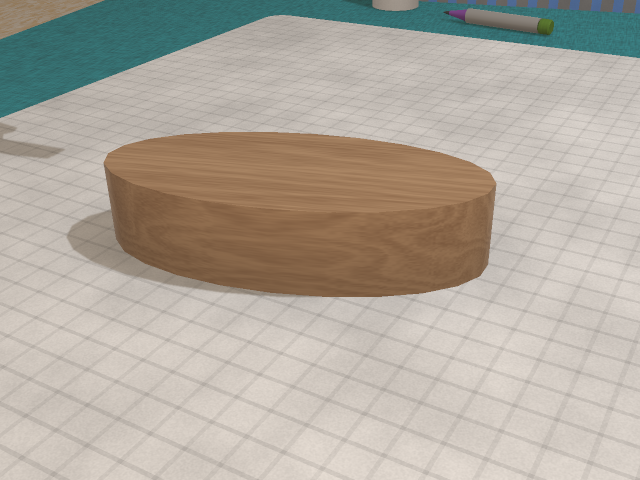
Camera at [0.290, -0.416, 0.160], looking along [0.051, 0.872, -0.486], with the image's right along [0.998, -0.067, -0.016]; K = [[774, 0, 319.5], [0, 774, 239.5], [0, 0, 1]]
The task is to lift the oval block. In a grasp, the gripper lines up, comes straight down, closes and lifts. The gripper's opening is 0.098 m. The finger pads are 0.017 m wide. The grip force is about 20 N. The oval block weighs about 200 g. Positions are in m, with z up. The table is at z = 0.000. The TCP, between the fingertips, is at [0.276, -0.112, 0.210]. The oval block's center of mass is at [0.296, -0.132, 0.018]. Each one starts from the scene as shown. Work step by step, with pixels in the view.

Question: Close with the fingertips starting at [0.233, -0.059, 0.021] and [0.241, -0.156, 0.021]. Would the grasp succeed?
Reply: Open fingertips: [158, 140] and [150, 236]
Their height above the table: 0.021 m
Way in: clear.
The fingers overlap it by 0.015 m from their tips.
They meet a corner or a slope.
That's too steep for friction to hold.
Answer: No.

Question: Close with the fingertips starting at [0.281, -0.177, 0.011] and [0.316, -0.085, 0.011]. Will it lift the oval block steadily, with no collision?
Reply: Open fingertips: [256, 283] and [333, 175]
Their height above the table: 0.011 m
Way in: clear.
The fingers overlap it by 0.025 m from their tips.
Width at the pads: 0.074 m
Once gripped, the pads press on it head-on.
Weight: about 200 g
Center of mass: [293, 207], 0.002 m horizontally from the middle of where it's gripped
The pads can hold that.
Answer: Yes

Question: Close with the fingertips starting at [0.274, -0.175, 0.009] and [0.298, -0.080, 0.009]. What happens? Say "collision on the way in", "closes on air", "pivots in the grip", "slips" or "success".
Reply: Open fingertips: [239, 284] and [294, 174]
Their height above the table: 0.009 m
Way in: clear.
The fingers overlap it by 0.027 m from their tips.
Width at the pads: 0.073 m
Once gripped, the pads press on it head-on.
Weight: about 200 g
Center of mass: [293, 207], 0.011 m horizontally from the middle of where it's gripped
The pads can hold that.
Answer: success

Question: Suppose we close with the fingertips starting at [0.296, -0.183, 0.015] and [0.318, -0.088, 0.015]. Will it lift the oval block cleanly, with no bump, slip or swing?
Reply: Open fingertips: [300, 279] and [338, 168]
Their height above the table: 0.015 m
Way in: clear.
The fingers overlap it by 0.021 m from their tips.
Width at the pads: 0.073 m
Once gripped, the pads press on it head-on.
Weight: about 200 g
Center of mass: [293, 207], 0.012 m horizontally from the middle of where it's gripped
The pads can hold that.
Answer: Yes.

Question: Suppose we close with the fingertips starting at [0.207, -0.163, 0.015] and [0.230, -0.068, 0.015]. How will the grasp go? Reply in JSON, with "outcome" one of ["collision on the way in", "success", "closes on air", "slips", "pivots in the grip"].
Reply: Open fingertips: [57, 262] and [150, 158]
Their height above the table: 0.015 m
Way in: clear.
The fingers overlap it by 0.020 m from their tips.
They meet a corner or a slope.
That's too steep for friction to hold.
Answer: {"outcome": "slips"}

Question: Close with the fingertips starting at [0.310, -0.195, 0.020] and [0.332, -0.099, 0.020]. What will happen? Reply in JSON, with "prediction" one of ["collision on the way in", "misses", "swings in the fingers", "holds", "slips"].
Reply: Open fingertips: [342, 282] and [372, 166]
Their height above the table: 0.020 m
Way in: clear.
The fingers overlap it by 0.016 m from their tips.
Width at the pads: 0.071 m
Once gripped, the pads press on it about 5° from head-on.
Weight: about 200 g
Center of mass: [293, 207], 0.028 m horizontally from the middle of where it's gripped
The pads can hold that.
Answer: {"prediction": "holds"}
